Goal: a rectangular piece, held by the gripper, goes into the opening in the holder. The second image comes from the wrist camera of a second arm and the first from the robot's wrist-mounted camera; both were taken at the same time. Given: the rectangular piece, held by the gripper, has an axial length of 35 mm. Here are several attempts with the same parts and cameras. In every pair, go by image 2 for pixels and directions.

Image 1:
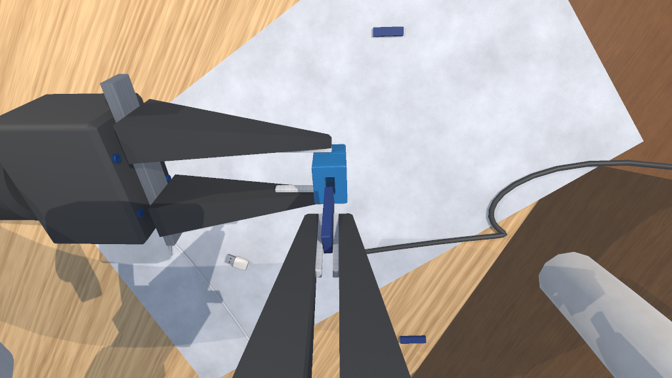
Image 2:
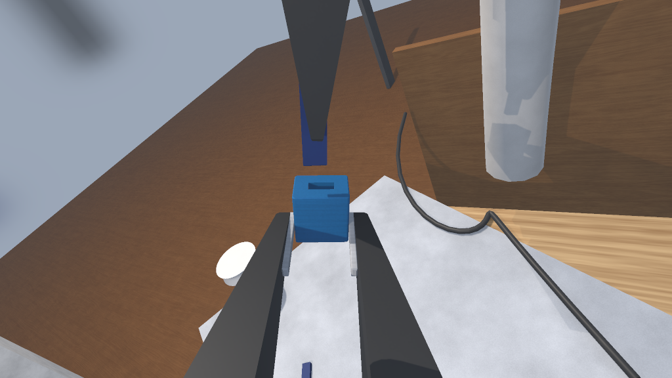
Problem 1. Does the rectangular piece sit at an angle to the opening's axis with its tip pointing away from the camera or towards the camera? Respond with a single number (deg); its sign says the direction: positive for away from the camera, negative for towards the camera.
0.7
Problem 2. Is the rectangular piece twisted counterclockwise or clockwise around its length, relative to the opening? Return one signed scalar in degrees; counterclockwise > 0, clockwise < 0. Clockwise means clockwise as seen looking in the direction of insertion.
3.4
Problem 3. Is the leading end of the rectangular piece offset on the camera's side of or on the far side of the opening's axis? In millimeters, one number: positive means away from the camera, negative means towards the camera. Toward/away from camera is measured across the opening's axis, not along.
0.2
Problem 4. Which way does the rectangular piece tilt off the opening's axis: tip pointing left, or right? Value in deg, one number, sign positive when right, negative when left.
-0.3
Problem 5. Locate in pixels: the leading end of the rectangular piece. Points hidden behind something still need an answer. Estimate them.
(315, 163)
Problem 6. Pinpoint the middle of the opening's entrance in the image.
(321, 185)

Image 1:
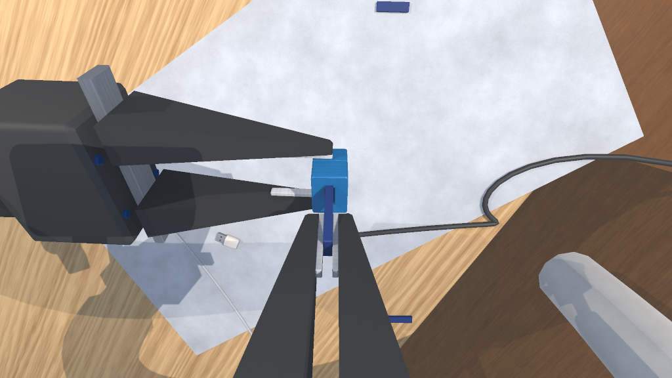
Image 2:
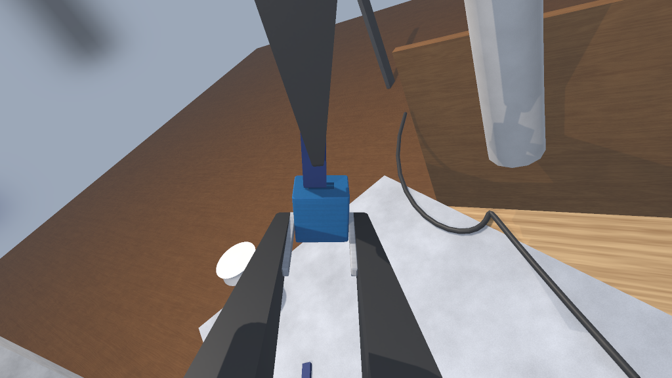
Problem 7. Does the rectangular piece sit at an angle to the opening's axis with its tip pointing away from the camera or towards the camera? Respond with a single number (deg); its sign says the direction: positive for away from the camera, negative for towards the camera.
0.0
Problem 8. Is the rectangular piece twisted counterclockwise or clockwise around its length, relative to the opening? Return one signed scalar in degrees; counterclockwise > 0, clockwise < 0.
-0.4
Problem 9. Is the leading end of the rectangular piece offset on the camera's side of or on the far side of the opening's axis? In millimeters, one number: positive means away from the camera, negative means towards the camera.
0.0
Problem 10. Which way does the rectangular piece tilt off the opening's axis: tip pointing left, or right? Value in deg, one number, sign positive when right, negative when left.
0.0
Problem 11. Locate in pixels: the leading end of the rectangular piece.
(315, 185)
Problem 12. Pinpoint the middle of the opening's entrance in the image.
(321, 185)

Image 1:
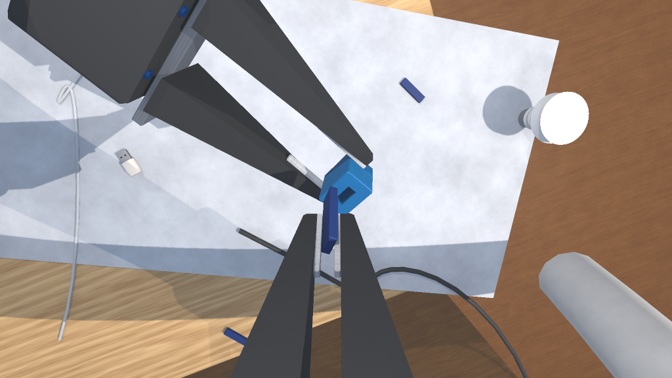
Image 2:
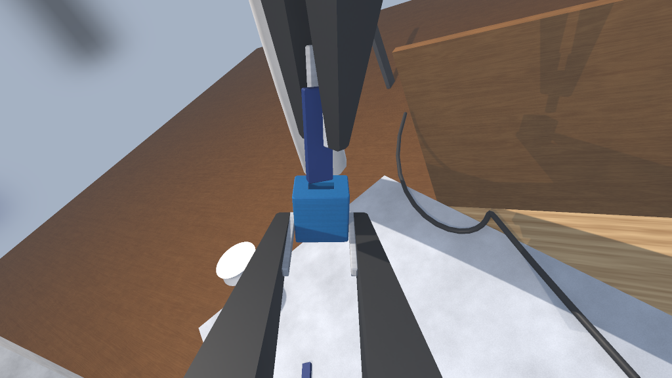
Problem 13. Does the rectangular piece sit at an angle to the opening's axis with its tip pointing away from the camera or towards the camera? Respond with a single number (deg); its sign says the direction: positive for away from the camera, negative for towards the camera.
-6.7
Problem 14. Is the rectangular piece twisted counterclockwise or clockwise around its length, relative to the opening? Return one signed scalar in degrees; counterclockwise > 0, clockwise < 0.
19.9
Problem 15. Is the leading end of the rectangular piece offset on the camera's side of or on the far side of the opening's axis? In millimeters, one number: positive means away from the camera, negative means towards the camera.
-8.8
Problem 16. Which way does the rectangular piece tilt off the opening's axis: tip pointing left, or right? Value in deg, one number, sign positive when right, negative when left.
0.6
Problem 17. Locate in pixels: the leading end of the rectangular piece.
(319, 180)
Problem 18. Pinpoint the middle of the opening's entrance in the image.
(321, 185)

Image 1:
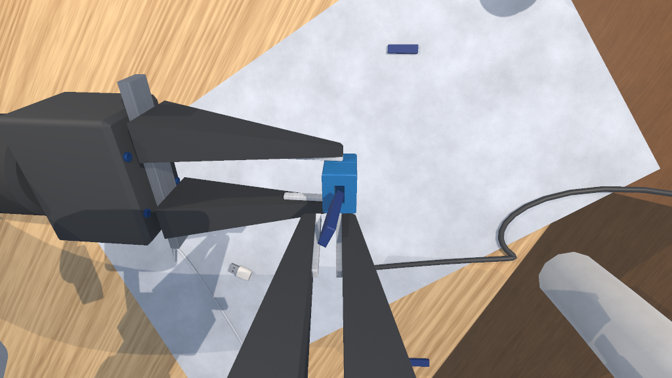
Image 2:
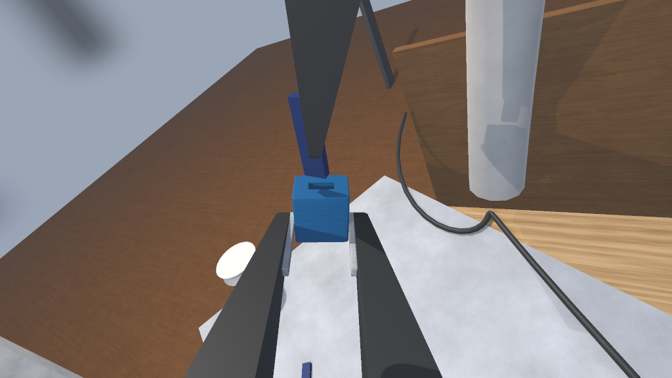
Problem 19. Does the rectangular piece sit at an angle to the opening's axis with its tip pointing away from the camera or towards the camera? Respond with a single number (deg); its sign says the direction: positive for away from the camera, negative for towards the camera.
4.2
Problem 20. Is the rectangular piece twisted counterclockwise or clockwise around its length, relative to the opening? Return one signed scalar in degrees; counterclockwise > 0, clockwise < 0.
-25.2
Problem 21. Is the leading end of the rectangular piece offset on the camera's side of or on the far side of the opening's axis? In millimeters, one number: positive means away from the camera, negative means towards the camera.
-0.9
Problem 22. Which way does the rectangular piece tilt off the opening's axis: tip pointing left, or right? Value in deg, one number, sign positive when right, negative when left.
7.4
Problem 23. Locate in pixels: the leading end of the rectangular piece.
(317, 175)
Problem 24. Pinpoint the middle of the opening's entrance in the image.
(321, 185)

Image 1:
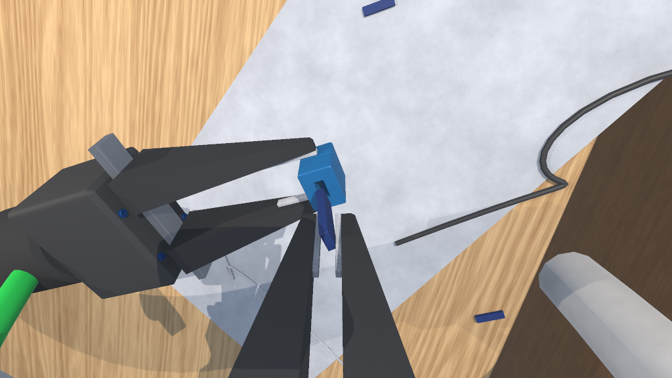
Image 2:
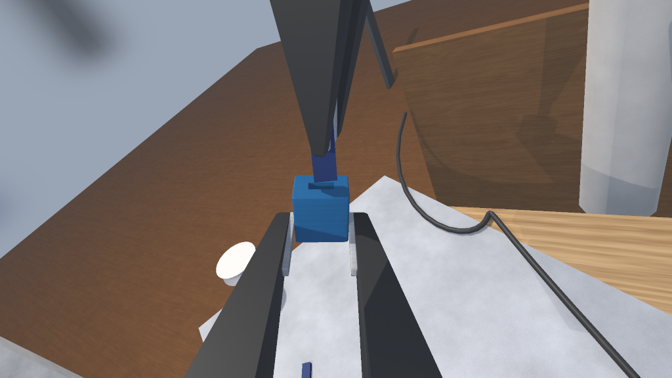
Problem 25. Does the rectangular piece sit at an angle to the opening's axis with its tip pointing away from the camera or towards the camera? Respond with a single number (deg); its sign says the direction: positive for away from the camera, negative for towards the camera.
-6.9
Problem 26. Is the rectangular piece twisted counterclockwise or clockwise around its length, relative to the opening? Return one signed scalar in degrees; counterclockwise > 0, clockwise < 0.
3.3
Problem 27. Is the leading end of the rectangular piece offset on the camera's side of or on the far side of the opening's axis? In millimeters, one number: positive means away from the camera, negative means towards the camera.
-0.1
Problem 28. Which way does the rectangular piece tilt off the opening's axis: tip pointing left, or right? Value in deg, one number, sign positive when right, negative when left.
3.7
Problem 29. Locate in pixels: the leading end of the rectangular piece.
(325, 179)
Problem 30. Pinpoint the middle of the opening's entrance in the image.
(321, 185)
